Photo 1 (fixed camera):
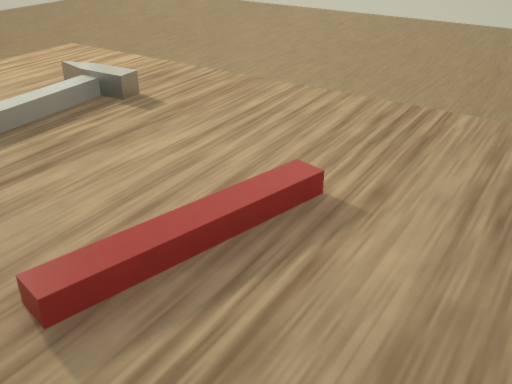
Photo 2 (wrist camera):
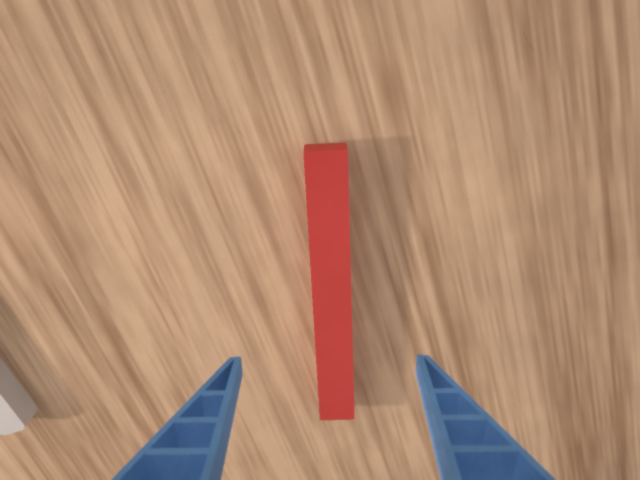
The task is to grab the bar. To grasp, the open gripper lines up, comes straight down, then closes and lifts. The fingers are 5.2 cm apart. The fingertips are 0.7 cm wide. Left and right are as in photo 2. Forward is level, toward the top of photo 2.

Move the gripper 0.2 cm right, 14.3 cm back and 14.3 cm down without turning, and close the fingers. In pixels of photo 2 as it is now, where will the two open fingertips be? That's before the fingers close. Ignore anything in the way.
[289, 406] and [367, 405]

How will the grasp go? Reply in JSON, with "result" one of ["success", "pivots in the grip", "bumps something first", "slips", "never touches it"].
{"result": "success"}

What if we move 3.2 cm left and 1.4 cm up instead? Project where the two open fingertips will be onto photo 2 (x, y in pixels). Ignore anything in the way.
[117, 398] and [307, 396]
